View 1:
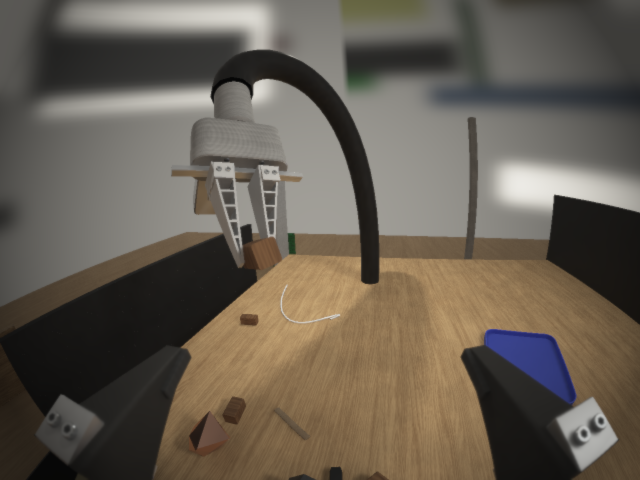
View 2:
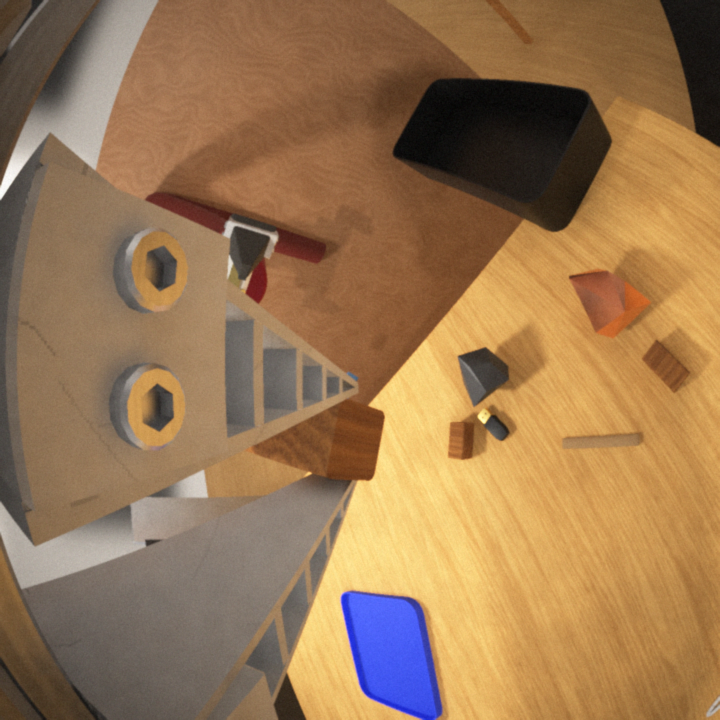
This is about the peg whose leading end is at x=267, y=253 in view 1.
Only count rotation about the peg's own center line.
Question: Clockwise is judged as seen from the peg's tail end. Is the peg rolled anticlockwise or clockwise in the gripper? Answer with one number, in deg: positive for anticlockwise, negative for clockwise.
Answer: -18

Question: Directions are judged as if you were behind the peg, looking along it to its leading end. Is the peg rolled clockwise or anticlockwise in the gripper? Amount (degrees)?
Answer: 18° clockwise
